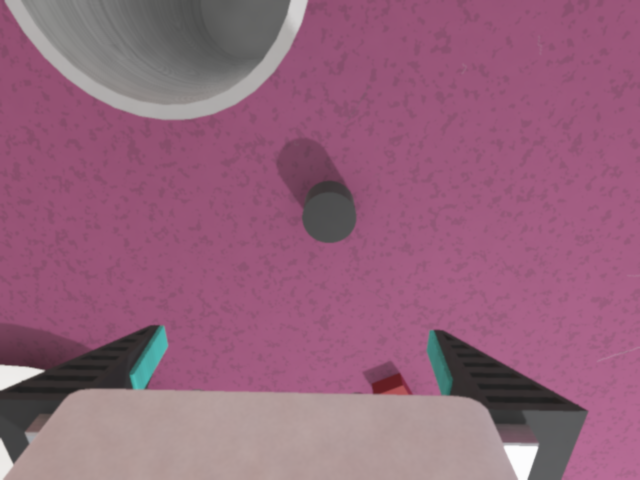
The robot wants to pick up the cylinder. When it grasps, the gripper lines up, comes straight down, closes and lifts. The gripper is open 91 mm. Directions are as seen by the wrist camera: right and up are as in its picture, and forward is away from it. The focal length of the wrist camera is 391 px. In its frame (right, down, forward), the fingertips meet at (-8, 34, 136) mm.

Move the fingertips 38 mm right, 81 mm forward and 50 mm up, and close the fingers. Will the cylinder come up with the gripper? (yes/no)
yes

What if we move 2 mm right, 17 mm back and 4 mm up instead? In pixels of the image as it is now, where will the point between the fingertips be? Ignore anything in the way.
(301, 338)

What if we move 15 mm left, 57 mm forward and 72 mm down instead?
(272, 454)

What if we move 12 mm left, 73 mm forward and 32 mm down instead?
(282, 363)

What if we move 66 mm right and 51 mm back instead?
(584, 395)

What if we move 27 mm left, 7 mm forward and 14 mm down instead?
(224, 372)

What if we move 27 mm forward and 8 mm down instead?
(300, 341)

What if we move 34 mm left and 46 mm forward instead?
(230, 312)

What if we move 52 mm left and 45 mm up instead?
(146, 208)
